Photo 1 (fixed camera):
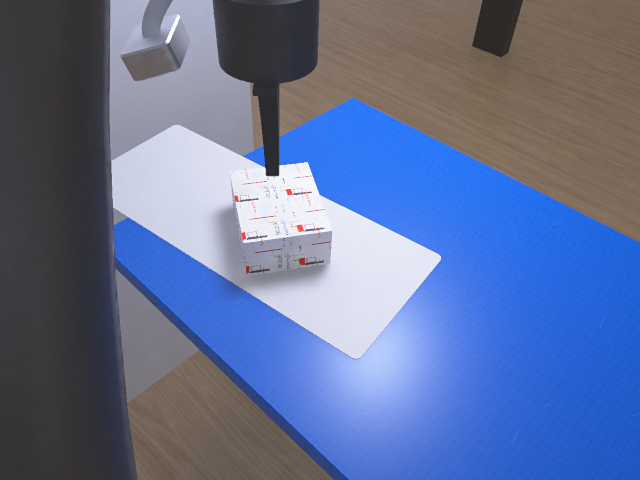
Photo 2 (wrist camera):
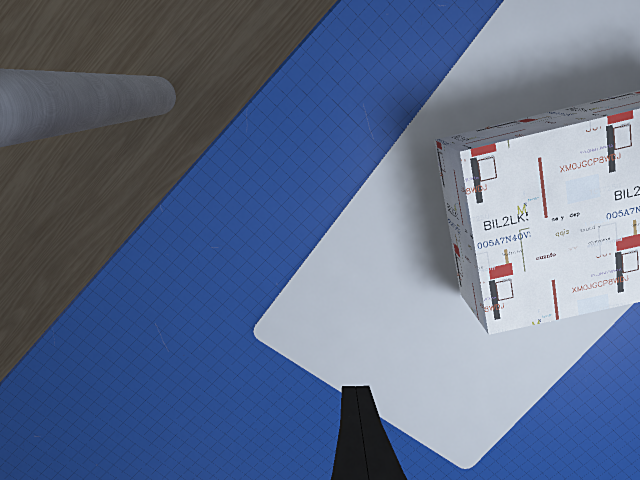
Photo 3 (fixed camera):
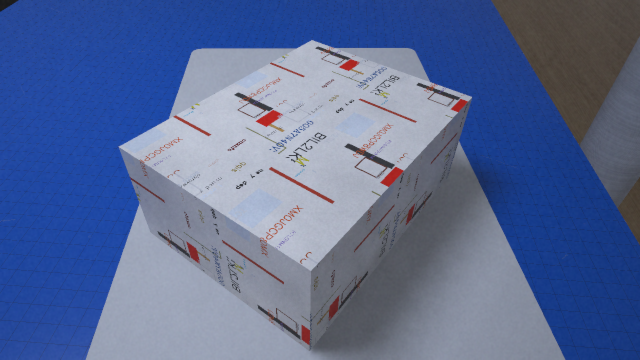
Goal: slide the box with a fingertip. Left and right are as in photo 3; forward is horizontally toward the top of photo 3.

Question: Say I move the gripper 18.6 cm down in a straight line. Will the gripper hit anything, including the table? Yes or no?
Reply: No
